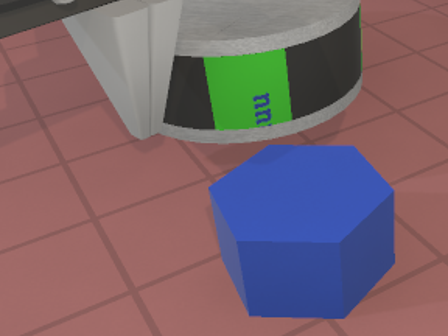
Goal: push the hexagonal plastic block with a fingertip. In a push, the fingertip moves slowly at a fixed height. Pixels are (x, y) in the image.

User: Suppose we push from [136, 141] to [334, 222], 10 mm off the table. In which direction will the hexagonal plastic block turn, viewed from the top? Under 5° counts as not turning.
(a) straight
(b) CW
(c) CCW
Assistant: b
